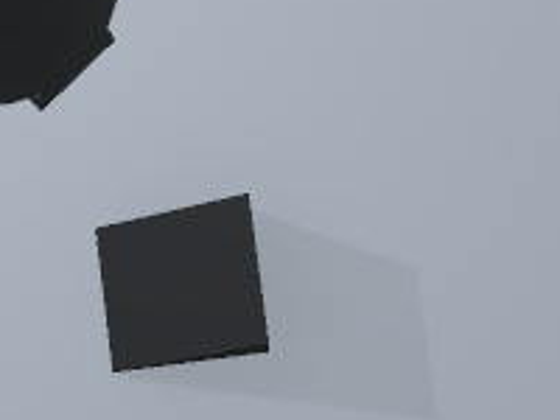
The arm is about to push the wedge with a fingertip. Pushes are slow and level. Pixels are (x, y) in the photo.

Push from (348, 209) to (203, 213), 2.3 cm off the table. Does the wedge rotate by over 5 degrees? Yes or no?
Yes

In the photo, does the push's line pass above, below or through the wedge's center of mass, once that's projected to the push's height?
Above it

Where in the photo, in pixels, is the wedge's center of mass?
(201, 283)
